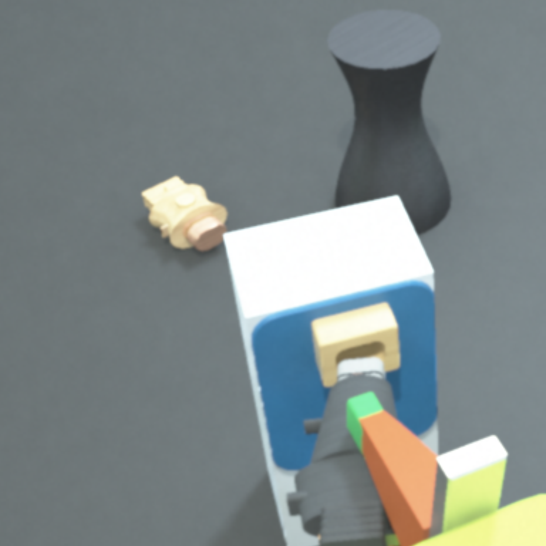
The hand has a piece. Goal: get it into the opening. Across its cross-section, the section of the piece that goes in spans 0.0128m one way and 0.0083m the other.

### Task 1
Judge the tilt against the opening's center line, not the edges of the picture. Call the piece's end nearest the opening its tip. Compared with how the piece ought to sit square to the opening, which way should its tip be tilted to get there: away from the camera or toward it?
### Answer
Toward it

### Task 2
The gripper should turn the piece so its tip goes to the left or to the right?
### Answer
So the tip goes to the left.

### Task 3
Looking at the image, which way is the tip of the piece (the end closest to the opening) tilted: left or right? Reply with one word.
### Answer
right

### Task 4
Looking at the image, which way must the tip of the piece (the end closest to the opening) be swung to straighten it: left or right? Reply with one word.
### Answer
left

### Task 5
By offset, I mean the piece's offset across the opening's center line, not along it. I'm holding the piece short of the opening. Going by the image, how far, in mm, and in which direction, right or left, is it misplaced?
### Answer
1.1 mm, left

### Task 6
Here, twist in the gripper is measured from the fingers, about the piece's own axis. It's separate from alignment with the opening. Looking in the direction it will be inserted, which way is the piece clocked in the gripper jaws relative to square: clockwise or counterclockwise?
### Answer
Counterclockwise
